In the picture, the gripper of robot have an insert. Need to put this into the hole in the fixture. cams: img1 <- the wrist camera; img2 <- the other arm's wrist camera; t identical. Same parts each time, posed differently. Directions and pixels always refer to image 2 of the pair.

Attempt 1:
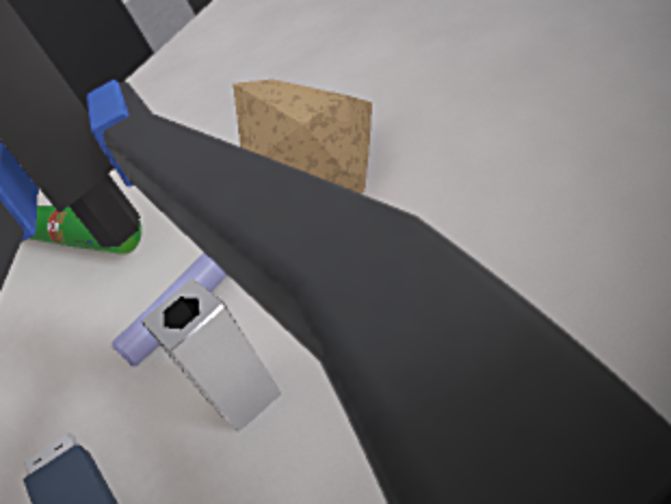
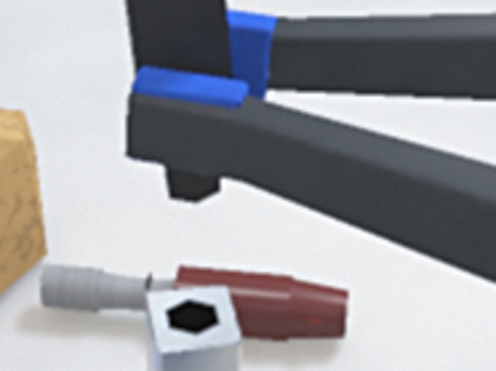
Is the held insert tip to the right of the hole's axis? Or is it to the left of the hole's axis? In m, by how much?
0.000 m
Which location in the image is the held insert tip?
[193, 187]
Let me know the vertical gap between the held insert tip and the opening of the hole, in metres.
0.029

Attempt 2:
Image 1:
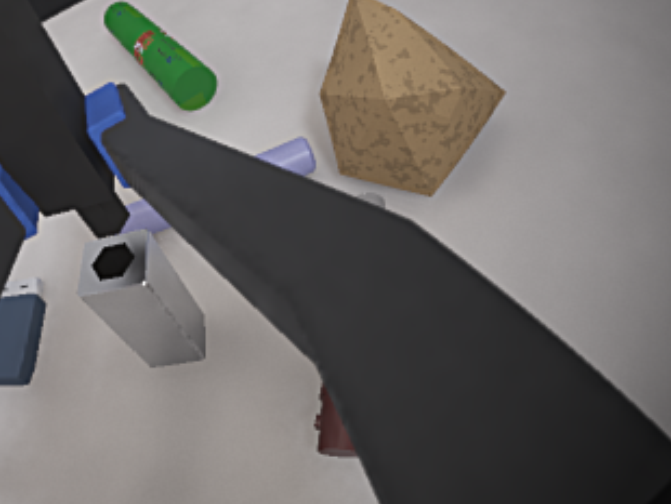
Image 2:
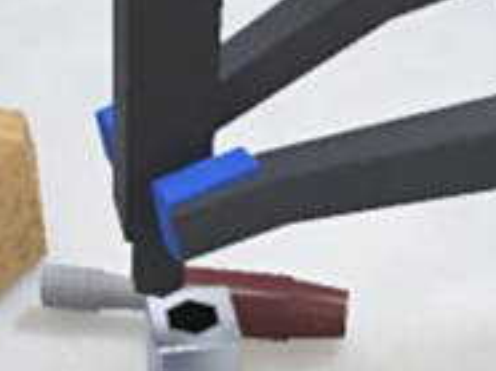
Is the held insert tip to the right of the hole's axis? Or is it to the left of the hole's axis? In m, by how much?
0.007 m left
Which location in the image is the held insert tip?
[157, 283]
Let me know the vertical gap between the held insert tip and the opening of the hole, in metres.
0.007
